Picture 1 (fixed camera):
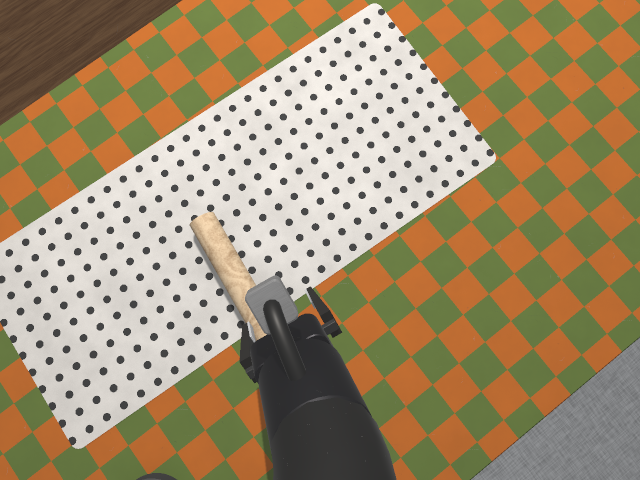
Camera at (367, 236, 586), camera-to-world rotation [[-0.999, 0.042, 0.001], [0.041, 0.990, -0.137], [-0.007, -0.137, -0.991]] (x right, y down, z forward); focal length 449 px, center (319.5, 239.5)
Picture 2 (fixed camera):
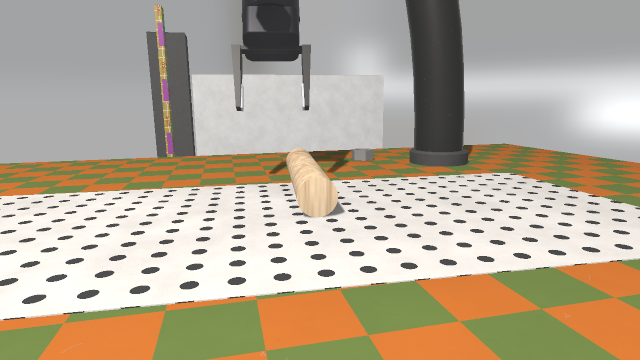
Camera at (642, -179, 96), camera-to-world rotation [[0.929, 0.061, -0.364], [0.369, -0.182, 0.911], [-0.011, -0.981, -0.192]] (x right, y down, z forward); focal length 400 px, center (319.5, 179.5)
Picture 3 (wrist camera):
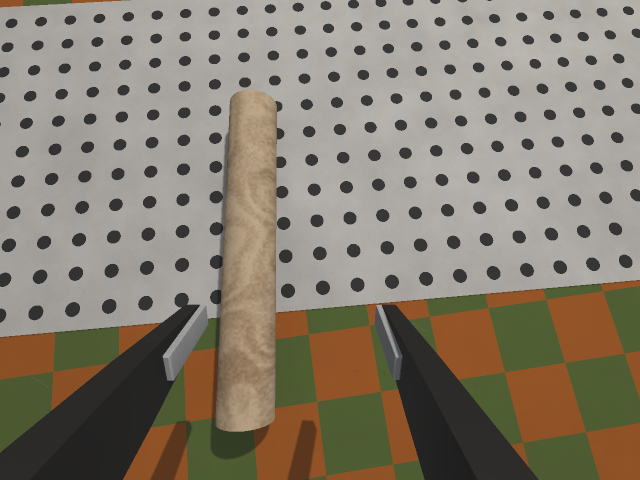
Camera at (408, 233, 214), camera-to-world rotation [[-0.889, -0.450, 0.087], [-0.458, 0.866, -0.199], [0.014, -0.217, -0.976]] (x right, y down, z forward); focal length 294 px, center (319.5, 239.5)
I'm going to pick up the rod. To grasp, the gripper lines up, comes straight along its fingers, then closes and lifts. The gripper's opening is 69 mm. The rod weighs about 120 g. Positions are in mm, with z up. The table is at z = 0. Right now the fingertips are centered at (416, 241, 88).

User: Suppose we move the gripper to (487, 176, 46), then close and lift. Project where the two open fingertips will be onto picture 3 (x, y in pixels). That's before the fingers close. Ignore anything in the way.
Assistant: (189, 160) and (301, 161)

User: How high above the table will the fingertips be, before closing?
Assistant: 46 mm

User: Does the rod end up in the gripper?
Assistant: No.
